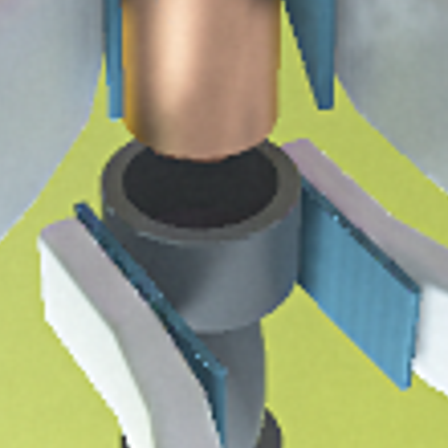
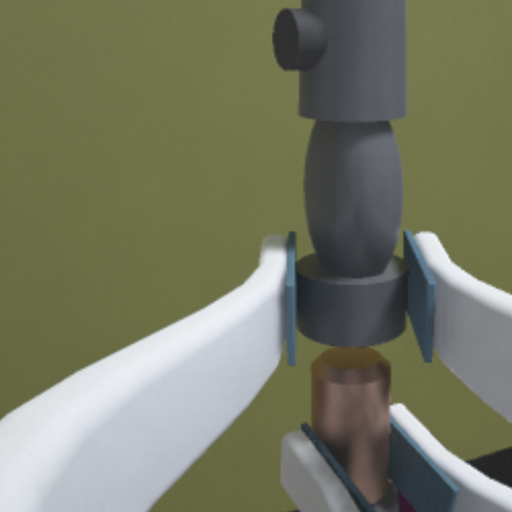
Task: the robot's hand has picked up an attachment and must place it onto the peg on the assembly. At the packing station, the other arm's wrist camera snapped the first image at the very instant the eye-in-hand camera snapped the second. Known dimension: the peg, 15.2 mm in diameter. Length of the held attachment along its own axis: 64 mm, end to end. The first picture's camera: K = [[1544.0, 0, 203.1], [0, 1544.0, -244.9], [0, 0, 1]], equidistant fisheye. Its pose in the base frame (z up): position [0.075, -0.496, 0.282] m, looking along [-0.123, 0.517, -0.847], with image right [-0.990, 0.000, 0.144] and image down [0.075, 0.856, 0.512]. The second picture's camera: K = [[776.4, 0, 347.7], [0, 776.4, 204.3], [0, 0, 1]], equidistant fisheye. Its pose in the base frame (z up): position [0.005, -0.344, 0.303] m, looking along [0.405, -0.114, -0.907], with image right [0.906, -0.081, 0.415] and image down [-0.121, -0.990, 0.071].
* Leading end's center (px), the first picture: (200, 180)
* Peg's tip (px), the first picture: (200, 128)
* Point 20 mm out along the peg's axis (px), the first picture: (200, 280)
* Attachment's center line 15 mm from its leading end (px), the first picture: (200, 290)
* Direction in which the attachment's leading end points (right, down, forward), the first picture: [0.00, -0.93, -0.37]
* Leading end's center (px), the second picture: (351, 325)
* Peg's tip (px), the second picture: (351, 356)
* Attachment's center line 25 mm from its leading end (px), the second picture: (352, 192)
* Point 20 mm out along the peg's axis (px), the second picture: (351, 255)
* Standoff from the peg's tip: 6.5 mm
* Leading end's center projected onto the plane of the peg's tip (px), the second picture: (351, 356)
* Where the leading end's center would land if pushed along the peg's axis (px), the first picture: (200, 128)
